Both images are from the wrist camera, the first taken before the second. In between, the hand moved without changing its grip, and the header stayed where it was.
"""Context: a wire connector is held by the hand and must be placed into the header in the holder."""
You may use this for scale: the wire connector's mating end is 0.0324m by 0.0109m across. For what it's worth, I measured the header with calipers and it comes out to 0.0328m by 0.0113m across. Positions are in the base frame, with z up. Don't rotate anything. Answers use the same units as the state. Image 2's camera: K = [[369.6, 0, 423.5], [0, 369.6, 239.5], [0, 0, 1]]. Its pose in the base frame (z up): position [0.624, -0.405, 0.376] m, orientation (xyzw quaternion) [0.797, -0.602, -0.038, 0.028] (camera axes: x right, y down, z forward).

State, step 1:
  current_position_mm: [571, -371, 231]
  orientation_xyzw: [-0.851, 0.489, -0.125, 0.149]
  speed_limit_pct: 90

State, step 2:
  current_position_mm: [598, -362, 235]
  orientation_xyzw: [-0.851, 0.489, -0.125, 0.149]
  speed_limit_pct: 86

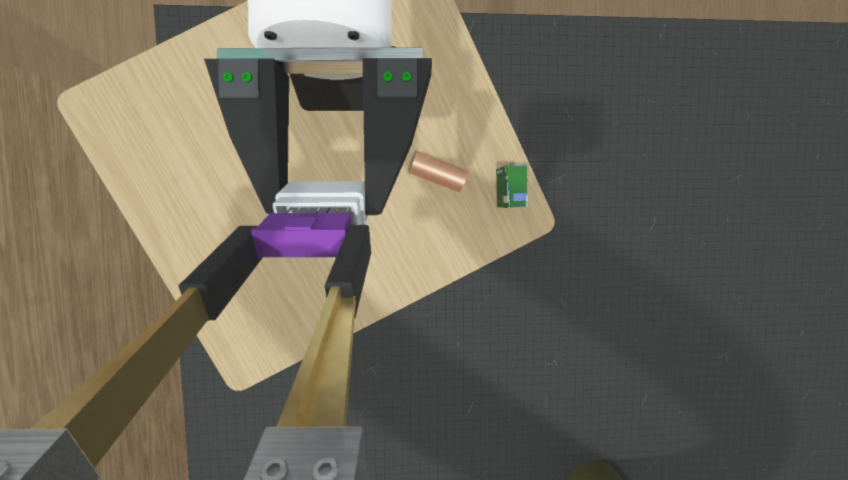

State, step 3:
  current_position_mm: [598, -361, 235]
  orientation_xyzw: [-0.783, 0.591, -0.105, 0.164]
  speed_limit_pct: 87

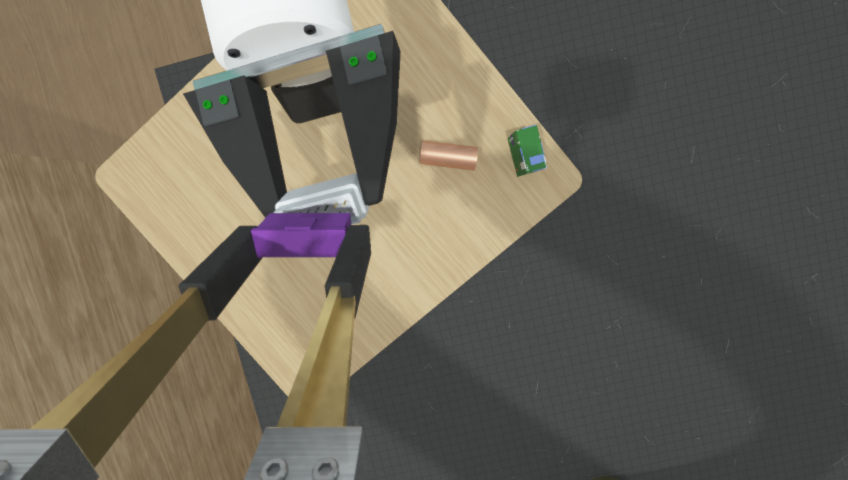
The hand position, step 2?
[598, -362, 235]

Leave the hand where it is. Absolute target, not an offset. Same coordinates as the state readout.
[598, -361, 235]
